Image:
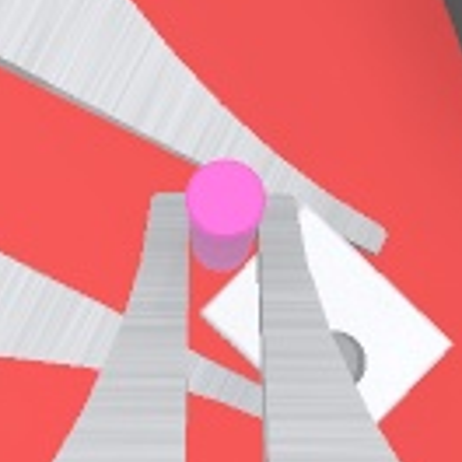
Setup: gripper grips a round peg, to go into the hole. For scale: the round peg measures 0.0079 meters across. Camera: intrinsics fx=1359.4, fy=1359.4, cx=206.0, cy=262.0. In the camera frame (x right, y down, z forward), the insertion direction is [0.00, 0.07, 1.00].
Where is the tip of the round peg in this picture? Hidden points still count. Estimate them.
[221, 242]
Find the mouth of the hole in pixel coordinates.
[335, 361]
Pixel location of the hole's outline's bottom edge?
[335, 392]
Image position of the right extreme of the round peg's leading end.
[247, 242]
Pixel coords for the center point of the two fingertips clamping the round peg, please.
[223, 206]
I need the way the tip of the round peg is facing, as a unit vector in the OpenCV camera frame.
[0.00, 0.07, 1.00]
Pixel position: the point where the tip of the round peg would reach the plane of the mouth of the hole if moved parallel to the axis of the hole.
[219, 256]
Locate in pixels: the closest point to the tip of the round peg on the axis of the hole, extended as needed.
[352, 362]
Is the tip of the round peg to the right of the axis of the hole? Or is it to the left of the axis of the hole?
left
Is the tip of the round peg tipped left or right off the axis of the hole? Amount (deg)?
0.0 degrees
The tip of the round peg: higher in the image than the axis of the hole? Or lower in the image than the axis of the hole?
higher
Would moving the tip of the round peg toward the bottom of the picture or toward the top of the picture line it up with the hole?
down
